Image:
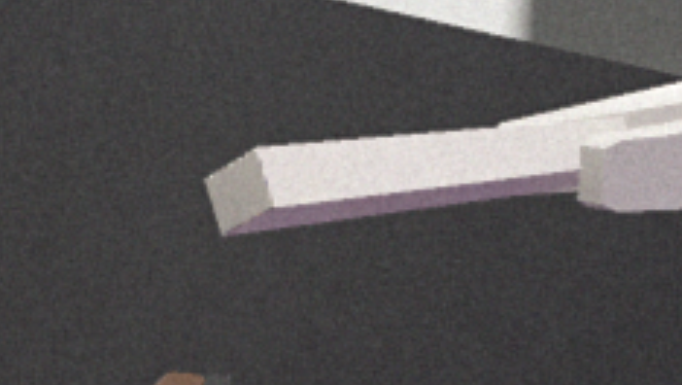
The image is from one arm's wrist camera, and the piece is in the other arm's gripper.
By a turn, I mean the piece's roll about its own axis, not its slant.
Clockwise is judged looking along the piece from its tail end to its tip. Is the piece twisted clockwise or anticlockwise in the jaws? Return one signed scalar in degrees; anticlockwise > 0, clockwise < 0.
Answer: -27
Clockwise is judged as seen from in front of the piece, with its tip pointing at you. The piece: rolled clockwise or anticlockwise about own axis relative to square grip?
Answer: anticlockwise
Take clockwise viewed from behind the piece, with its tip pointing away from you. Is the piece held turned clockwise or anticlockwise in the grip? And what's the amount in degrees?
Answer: clockwise, 27 degrees
